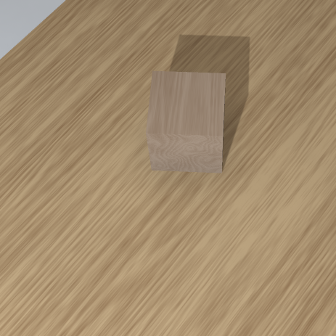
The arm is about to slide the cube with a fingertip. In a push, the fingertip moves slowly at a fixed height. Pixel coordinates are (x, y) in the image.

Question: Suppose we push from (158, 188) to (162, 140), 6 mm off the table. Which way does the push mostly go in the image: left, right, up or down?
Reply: up

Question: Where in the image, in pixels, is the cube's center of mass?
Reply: (187, 122)

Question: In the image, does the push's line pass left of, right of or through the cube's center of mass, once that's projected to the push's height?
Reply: Left of it

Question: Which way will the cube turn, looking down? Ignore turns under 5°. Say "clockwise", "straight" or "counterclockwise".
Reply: clockwise
